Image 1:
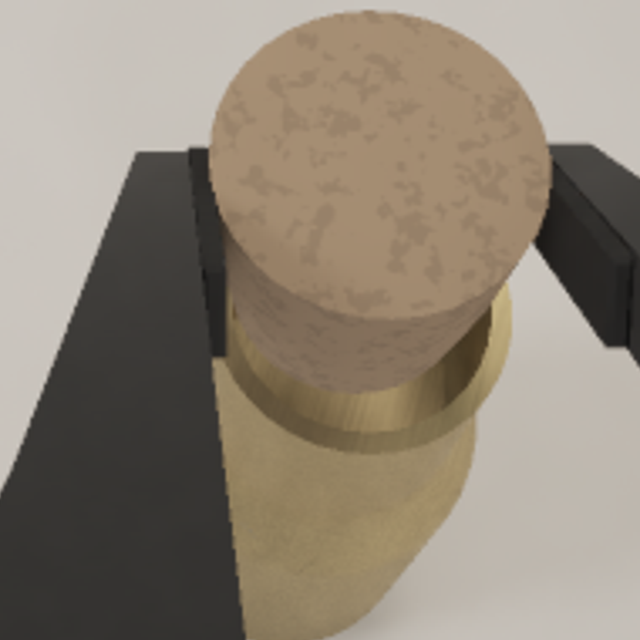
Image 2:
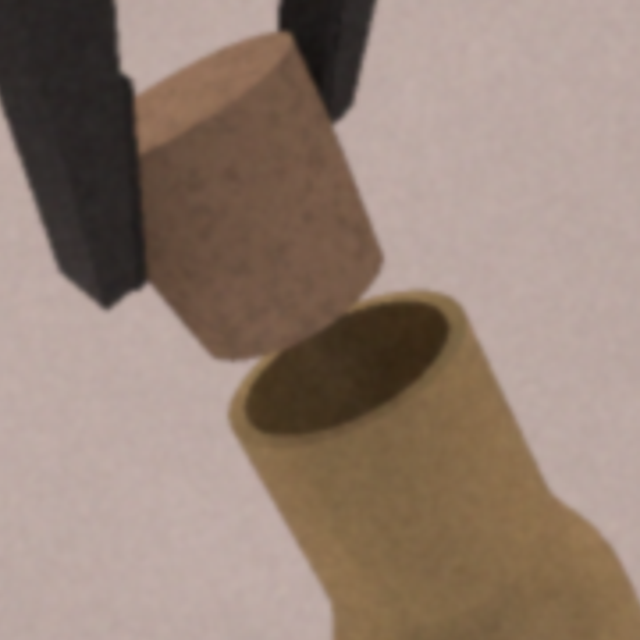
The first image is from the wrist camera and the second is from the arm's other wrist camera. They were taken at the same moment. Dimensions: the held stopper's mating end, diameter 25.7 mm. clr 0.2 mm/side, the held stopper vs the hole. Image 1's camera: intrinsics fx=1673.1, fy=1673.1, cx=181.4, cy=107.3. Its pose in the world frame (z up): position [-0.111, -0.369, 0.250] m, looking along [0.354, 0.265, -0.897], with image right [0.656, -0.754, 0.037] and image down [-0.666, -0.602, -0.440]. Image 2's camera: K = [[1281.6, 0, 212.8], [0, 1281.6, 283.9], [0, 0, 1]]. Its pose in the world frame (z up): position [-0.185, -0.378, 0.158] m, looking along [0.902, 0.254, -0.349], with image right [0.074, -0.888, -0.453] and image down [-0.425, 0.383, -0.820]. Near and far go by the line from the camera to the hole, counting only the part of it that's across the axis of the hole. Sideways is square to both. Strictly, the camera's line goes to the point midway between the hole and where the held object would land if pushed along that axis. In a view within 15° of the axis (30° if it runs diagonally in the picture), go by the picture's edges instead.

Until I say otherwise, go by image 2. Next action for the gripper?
Tilt the held stopper's rear end 2 degrees right, pivoting on its bottom. Move the held stopper 1.7 mm right and 2.6 mm to the far side. Then push it straight in.
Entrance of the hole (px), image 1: (361, 304)
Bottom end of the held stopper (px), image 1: (349, 277)
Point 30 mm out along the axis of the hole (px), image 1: (409, 184)
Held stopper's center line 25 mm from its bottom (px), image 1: (378, 162)
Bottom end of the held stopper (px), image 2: (292, 298)
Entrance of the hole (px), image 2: (344, 364)
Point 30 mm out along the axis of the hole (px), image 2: (228, 143)
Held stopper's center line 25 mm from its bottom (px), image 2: (180, 107)
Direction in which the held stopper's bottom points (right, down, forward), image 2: [0.49, 0.80, 0.34]
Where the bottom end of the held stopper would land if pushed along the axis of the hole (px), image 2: (335, 380)
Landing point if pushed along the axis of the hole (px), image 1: (334, 318)
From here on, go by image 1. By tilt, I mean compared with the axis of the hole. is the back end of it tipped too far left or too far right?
left
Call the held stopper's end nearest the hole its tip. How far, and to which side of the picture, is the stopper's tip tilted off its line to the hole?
2° to the right
